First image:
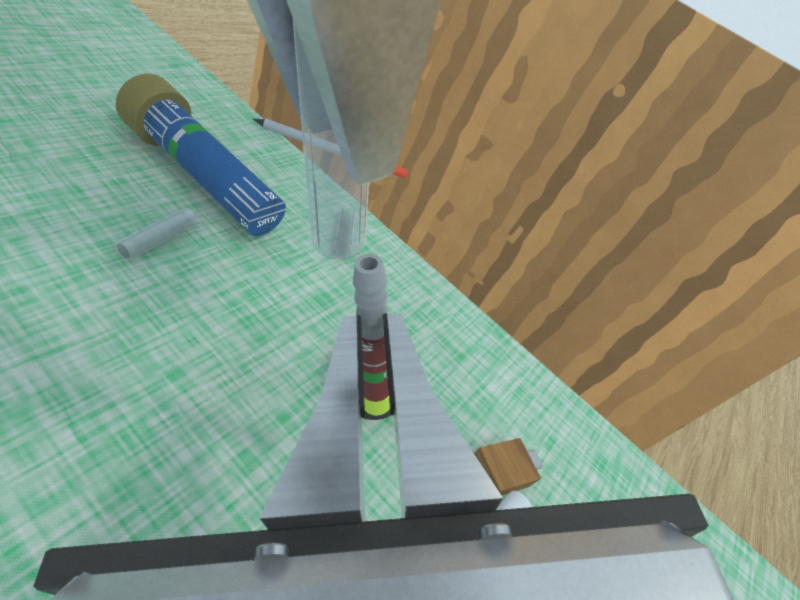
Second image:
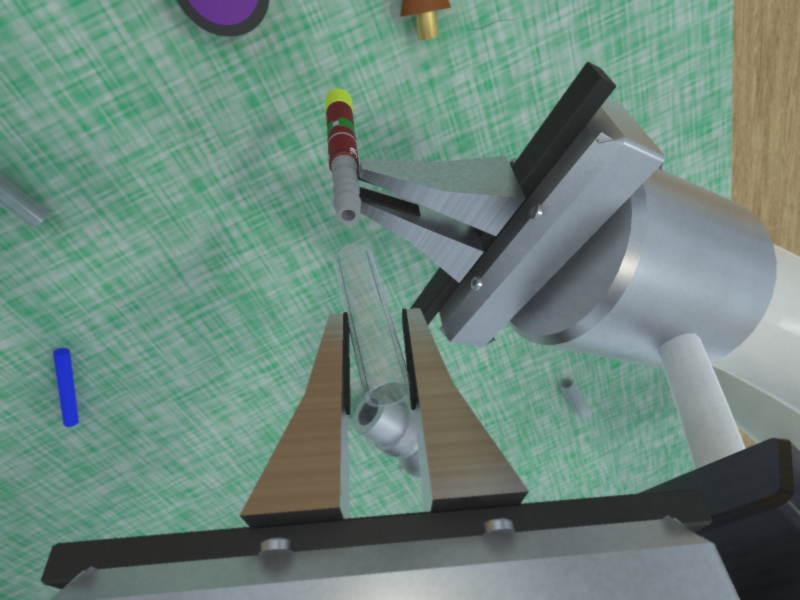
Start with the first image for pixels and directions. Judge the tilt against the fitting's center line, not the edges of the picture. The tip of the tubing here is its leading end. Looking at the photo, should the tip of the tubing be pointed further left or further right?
It should be pointed further right.
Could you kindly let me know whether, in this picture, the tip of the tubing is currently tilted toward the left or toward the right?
The tip is tilted toward the left.
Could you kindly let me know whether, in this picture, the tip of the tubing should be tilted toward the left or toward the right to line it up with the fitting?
The tip should be tilted toward the right.
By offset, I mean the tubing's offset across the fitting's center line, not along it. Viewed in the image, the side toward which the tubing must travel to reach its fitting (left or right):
Right
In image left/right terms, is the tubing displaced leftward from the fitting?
Yes
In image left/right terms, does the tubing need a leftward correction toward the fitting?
No
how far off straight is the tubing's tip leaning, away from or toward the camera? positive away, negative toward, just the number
+5.3°
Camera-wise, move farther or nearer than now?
Farther
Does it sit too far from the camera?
No.
